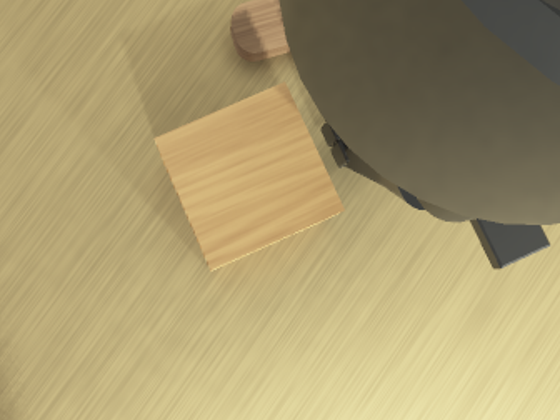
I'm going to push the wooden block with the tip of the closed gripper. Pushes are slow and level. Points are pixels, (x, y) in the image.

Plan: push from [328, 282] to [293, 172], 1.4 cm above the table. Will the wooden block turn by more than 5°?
Yes.

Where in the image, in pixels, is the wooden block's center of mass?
[245, 182]
